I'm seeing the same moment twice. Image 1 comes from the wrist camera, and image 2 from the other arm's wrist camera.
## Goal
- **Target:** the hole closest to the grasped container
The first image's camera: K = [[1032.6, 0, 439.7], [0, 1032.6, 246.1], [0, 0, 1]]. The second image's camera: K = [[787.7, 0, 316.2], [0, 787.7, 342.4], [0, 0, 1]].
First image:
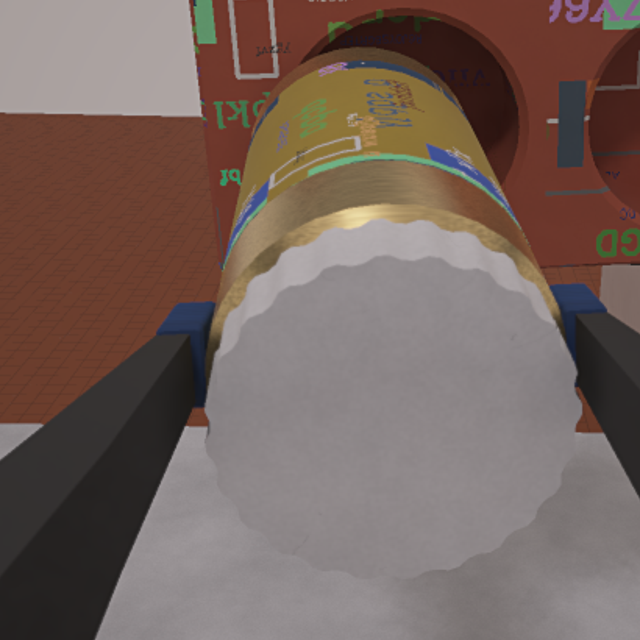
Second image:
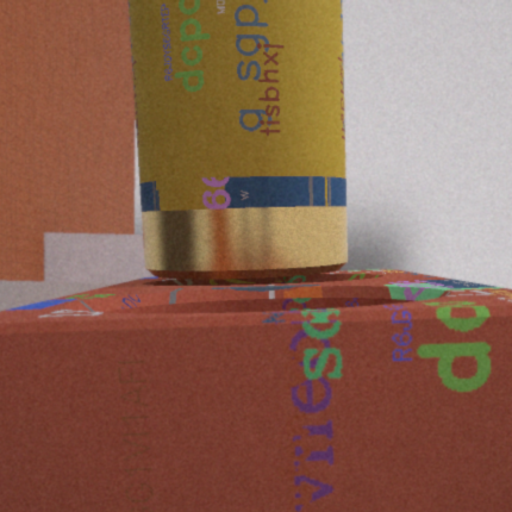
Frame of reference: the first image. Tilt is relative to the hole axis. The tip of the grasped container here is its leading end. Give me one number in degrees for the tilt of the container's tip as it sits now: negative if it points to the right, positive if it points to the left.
+2°
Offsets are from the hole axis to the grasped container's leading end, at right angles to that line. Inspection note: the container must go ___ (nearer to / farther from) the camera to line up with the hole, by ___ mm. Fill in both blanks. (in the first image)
Nearer to, 3.9 mm
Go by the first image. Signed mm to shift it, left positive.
-10.2 mm
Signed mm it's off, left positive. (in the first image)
10.2 mm
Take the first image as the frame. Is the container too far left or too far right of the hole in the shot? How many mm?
Left, 10.2 mm
